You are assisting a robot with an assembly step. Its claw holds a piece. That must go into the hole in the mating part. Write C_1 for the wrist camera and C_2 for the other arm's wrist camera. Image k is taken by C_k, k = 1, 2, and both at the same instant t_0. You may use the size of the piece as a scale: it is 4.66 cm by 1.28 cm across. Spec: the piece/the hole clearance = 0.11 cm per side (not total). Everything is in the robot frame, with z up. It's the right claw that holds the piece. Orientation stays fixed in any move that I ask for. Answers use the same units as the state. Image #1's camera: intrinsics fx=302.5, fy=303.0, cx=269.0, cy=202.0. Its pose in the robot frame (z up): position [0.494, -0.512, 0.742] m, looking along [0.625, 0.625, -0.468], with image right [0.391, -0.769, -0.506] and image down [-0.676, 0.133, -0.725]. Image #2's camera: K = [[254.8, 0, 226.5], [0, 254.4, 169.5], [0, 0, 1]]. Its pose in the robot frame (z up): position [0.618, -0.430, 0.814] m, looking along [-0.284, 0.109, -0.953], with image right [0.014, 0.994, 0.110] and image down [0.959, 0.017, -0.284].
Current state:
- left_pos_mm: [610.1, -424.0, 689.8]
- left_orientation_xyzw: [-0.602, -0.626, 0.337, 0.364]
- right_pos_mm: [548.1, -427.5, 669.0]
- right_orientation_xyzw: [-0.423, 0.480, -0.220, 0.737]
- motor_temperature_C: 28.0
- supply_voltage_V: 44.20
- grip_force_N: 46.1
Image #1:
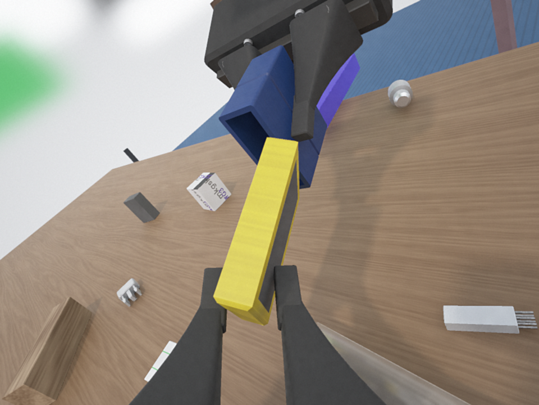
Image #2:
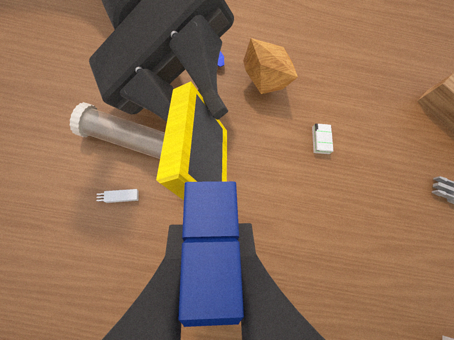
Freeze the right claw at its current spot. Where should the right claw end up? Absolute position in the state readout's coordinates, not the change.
[548.1, -427.5, 669.0]
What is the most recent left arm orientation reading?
[-0.602, -0.626, 0.337, 0.364]
